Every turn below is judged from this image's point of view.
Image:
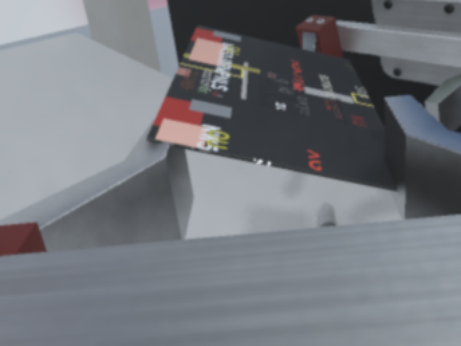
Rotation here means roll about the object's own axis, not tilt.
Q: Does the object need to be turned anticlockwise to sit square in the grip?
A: Yes

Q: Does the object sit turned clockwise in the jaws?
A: Yes
